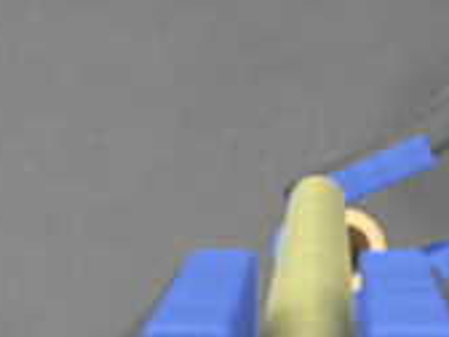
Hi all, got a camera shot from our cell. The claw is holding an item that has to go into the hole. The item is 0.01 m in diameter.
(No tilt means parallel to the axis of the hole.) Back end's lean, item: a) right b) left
b

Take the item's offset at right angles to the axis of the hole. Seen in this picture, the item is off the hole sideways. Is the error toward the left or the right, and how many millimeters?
Toward the left, 6.9 mm

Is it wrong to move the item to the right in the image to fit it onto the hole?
No

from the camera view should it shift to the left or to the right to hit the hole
to the right

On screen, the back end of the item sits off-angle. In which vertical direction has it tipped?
Down

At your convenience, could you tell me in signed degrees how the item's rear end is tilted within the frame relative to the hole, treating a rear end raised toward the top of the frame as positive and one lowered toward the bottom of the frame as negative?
-12°

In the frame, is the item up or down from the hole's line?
It's up from the line in the frame.
